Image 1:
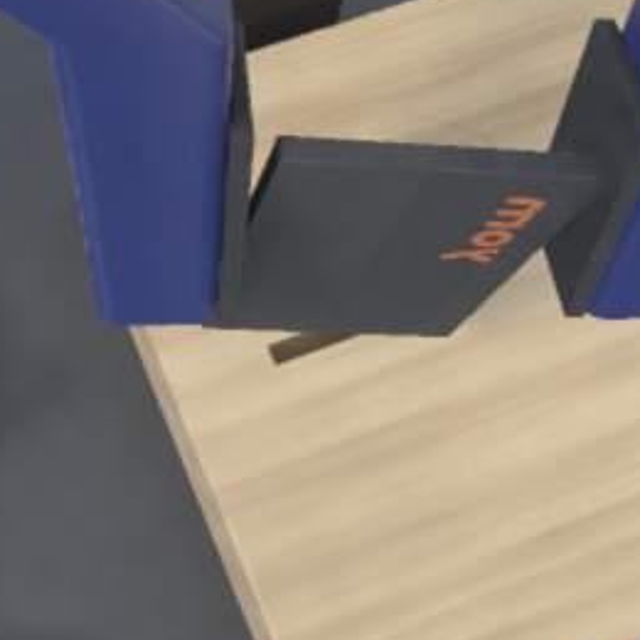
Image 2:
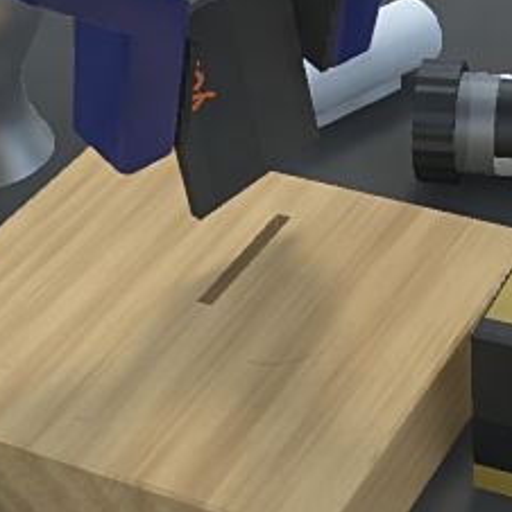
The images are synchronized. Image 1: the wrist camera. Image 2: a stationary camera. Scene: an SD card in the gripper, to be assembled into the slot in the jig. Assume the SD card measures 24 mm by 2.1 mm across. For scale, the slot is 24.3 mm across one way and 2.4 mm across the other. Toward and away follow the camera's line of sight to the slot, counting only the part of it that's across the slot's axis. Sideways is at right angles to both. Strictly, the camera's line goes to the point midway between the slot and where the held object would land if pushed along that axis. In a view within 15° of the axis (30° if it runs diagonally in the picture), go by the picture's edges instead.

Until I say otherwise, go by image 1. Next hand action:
Tilt the SD card's rear end 8.2° left, pivoting on its leading end. Roll it 20.0° counterclockwise, as seen from its rear end. Shift the SD card 4.7 mm right and 6.7 mm farther from the camera. Then slide it straight in.
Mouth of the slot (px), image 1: (378, 316)
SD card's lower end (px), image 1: (325, 323)
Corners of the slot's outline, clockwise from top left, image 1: (266, 345), (478, 268), (488, 288), (275, 366)
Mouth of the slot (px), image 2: (245, 257)
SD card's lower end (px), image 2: (257, 176)
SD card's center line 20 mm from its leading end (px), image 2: (231, 64)
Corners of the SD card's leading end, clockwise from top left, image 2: (191, 216), (310, 133), (320, 137), (201, 221)
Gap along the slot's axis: 8.8 mm
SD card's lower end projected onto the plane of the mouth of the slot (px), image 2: (260, 226)
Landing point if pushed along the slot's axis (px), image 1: (315, 357)
